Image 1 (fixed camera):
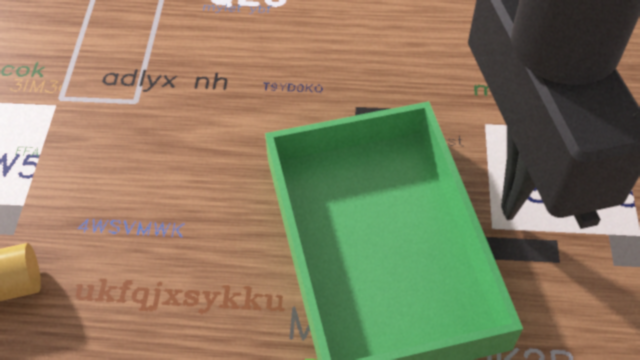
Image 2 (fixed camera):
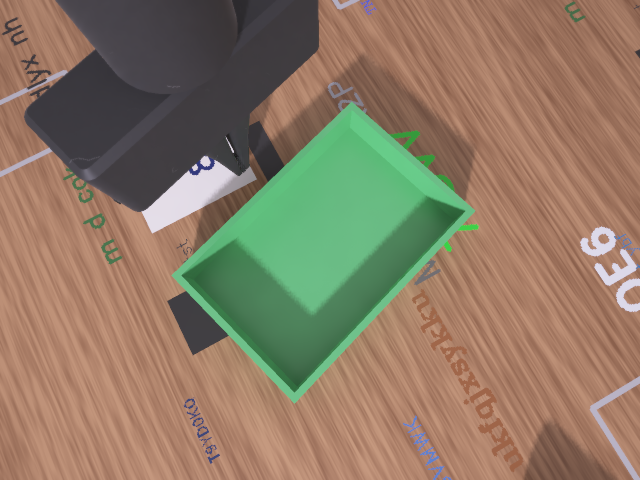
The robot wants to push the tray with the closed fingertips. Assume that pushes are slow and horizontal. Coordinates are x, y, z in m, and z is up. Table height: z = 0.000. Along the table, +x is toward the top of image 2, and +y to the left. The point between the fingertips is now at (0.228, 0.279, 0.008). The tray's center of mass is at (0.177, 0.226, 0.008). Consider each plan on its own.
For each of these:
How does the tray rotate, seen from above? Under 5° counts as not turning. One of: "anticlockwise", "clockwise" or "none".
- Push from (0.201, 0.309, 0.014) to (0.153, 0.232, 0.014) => anticlockwise
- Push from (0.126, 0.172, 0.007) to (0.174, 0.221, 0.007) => none
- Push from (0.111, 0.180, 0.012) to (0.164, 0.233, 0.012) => clockwise
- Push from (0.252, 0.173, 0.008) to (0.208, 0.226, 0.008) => anticlockwise
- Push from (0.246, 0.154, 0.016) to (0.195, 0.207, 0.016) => none
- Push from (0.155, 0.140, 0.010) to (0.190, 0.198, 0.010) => anticlockwise
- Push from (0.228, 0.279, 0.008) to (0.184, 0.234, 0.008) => none
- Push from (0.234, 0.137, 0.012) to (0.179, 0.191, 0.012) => clockwise
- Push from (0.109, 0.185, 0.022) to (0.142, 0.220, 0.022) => clockwise
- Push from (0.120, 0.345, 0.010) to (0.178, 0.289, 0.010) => clockwise
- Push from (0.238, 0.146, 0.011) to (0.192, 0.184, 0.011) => clockwise
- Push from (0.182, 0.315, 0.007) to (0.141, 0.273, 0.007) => anticlockwise
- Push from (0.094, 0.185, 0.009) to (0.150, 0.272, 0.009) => clockwise
